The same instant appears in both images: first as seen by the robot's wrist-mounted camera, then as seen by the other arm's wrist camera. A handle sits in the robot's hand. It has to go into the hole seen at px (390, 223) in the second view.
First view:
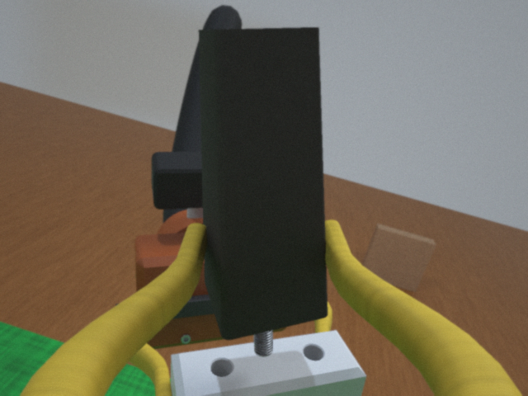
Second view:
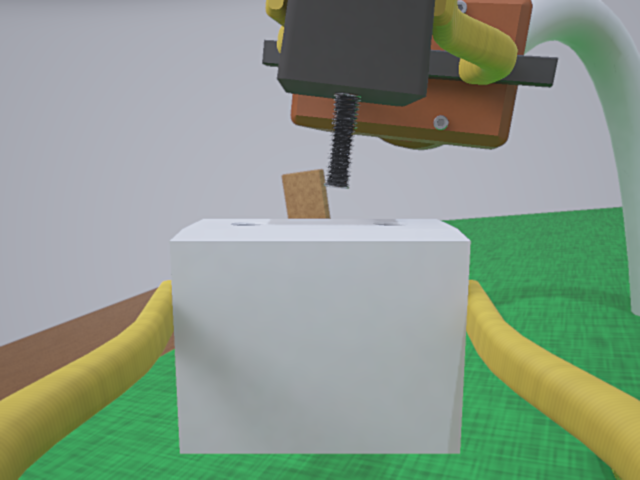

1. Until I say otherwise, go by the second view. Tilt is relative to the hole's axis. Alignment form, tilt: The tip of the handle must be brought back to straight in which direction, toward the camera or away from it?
The tip must be brought back 2° toward the camera.

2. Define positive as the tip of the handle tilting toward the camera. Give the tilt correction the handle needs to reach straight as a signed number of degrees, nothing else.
2

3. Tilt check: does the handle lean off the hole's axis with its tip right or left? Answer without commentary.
left

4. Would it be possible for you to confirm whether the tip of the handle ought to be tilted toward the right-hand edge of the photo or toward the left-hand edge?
It ought to be tilted toward the right-hand edge.

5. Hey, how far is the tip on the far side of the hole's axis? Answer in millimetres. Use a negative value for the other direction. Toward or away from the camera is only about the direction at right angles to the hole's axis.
2

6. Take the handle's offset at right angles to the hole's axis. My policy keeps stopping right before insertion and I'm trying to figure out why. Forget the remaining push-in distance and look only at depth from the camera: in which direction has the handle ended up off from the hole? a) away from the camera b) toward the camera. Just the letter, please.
a

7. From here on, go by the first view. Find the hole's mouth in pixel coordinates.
(221, 366)

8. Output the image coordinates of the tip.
(263, 350)

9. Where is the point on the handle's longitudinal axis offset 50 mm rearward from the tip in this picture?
(259, 199)

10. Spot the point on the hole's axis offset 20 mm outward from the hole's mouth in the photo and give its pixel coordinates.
(225, 315)

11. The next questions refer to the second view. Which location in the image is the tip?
(336, 187)

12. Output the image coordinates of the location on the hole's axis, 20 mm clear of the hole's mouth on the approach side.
(392, 130)

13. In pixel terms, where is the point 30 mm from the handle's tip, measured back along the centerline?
(353, 46)

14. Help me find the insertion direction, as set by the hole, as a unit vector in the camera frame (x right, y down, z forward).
[0.00, 0.99, 0.16]

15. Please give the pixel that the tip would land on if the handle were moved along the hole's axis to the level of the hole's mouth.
(336, 221)

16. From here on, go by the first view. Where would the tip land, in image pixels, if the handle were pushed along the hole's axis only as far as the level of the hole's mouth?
(261, 369)

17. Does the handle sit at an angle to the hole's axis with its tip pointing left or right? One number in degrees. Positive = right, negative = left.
7

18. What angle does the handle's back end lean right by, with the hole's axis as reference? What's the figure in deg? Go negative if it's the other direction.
-7
